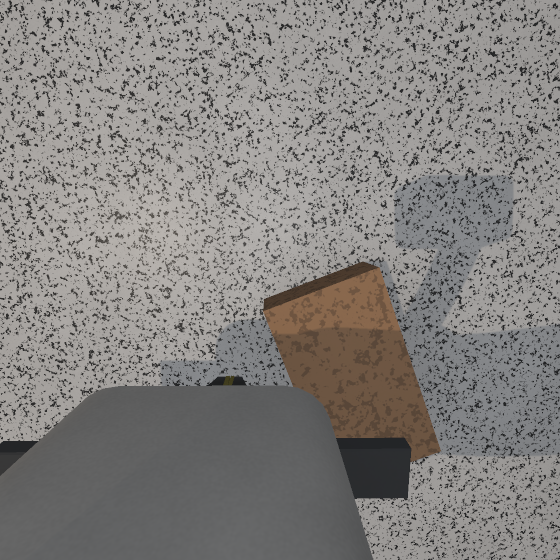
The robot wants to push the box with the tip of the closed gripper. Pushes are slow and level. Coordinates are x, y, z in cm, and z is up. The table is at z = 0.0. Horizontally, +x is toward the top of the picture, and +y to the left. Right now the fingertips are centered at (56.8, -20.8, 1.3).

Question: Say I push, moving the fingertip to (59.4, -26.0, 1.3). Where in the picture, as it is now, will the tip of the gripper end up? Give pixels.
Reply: (342, 324)

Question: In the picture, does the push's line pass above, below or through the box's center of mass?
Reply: Above it

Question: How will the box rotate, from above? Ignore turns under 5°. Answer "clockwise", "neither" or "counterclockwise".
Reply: clockwise

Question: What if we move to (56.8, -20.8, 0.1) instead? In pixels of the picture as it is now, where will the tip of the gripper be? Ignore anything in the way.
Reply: (233, 369)

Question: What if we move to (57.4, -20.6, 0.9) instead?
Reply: (226, 365)

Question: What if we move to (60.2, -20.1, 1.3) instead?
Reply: (213, 308)

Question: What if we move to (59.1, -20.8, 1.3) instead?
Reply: (229, 333)

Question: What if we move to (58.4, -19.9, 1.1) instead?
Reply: (209, 346)

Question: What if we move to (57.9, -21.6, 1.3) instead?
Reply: (245, 357)
